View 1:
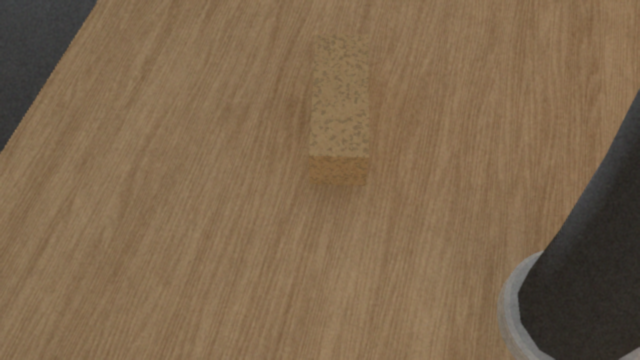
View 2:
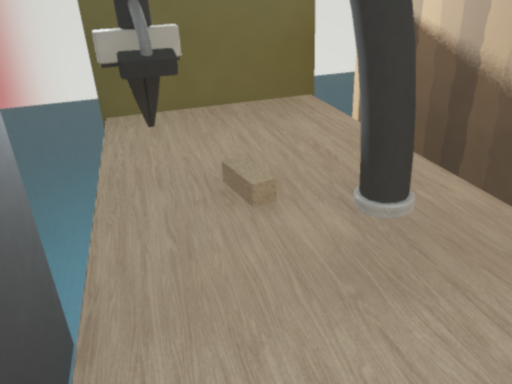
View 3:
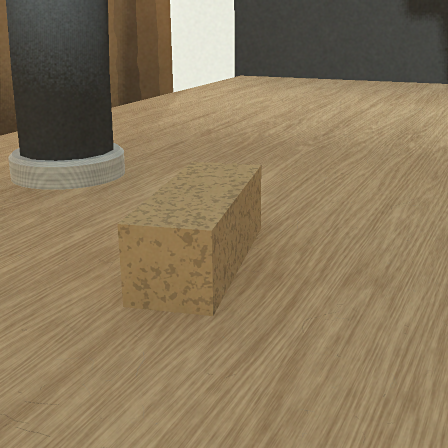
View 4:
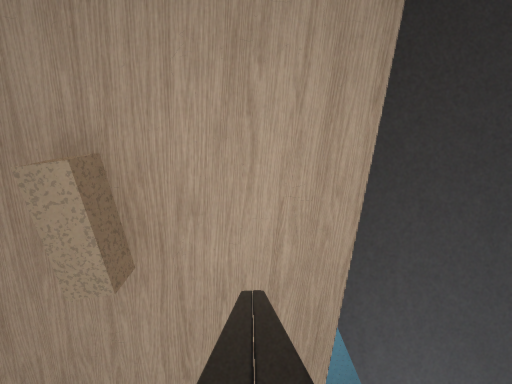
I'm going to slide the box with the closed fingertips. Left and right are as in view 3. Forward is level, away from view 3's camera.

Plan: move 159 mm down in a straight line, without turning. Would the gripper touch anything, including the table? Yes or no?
Yes
